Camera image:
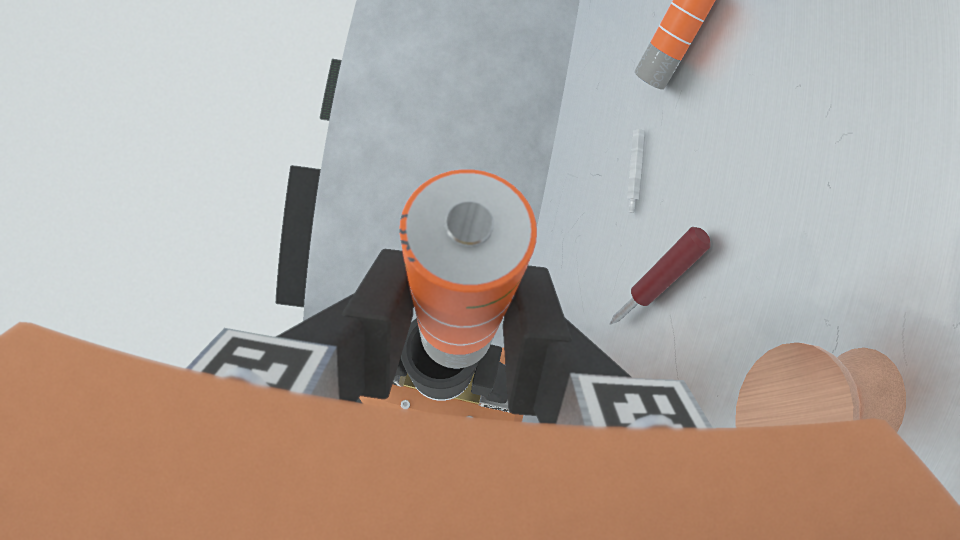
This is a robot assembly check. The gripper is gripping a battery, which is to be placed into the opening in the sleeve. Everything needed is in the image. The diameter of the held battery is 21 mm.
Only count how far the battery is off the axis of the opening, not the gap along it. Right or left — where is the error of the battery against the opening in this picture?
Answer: Right
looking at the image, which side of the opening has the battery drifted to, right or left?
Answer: right
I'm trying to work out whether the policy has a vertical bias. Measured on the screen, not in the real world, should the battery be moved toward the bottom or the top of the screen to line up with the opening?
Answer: Top
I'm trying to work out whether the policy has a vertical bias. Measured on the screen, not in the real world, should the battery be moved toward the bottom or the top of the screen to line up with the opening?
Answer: Top
